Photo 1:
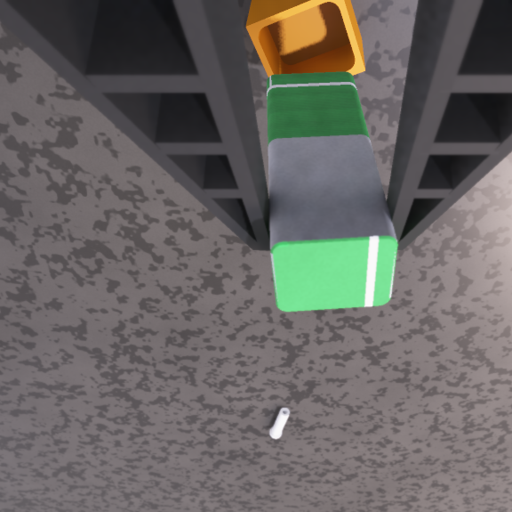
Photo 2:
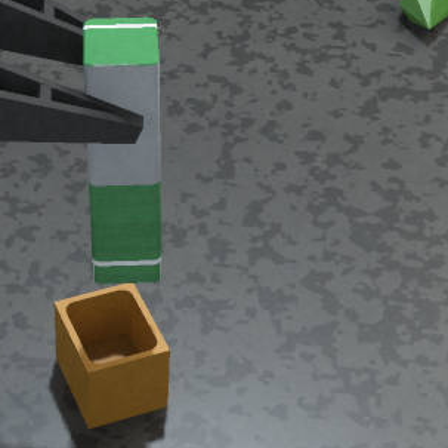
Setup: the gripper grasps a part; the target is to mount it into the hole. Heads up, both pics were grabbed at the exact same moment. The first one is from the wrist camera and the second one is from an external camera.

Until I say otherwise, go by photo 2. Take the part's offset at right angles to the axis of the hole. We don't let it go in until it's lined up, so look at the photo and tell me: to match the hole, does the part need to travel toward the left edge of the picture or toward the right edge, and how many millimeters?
Toward the left edge, 4.3 mm
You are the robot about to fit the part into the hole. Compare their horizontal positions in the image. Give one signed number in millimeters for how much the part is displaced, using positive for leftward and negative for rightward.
-4.3 mm
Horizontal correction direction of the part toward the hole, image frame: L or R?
L
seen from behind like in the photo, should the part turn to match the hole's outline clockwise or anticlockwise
anticlockwise
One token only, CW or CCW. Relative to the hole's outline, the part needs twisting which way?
CCW
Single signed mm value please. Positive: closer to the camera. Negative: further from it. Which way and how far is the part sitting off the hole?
-1.3
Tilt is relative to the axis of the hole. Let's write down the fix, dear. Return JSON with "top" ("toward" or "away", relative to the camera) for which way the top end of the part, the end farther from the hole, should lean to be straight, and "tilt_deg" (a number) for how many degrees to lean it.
{"top": "toward", "tilt_deg": 4}
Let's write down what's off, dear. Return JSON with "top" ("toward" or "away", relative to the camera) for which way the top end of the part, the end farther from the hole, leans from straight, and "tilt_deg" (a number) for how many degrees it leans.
{"top": "away", "tilt_deg": 4}
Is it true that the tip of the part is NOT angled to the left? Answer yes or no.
yes
